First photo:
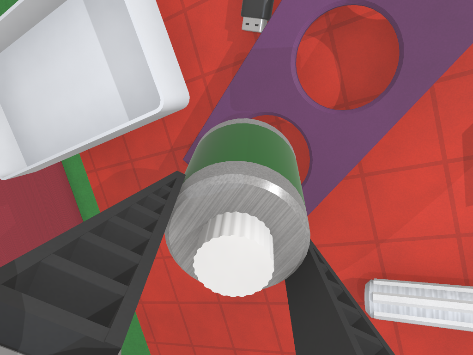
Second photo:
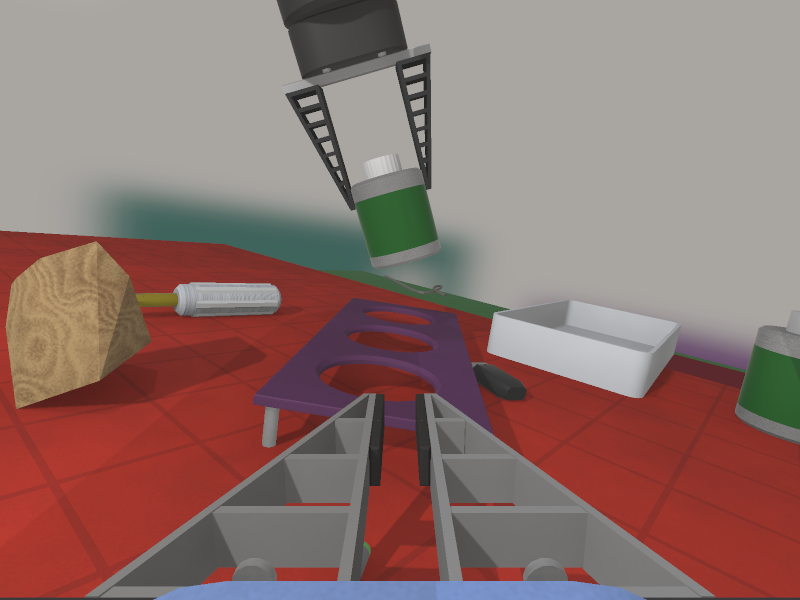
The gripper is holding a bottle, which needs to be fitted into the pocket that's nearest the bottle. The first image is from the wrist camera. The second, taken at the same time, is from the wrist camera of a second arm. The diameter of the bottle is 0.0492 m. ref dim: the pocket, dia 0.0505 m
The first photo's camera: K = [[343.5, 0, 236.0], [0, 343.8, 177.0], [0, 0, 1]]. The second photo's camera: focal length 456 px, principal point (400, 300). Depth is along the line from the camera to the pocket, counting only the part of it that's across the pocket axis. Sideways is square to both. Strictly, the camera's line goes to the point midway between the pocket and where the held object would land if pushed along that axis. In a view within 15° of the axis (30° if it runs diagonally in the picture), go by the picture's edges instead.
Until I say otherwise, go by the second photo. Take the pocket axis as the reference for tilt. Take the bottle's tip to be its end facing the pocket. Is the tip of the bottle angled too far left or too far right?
Too far right
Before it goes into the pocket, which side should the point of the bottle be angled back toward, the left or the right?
It should be angled back toward the left.
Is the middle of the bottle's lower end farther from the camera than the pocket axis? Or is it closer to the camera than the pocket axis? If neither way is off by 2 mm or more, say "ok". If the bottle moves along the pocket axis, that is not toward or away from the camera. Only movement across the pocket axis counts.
Closer
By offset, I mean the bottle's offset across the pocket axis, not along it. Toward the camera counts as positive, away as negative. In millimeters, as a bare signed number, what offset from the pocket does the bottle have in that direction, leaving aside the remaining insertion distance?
6
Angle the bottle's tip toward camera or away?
toward
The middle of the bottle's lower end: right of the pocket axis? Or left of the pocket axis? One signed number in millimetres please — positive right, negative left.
0
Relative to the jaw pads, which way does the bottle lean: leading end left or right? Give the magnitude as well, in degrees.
0.0 degrees
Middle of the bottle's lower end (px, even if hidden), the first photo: (244, 166)
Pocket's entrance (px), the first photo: (266, 158)
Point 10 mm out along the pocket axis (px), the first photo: (260, 162)
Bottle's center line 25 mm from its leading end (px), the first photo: (241, 192)
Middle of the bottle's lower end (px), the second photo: (407, 259)
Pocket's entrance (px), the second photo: (398, 314)
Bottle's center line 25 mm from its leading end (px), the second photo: (397, 224)
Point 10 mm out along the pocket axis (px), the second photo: (400, 301)
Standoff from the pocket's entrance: 41 mm
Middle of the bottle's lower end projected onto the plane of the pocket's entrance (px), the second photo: (398, 316)
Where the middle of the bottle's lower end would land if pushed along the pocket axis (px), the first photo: (272, 149)
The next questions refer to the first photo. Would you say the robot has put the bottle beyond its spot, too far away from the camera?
No
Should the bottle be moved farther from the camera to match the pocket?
Yes
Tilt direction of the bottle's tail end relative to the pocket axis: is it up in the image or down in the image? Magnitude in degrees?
20.9 degrees down
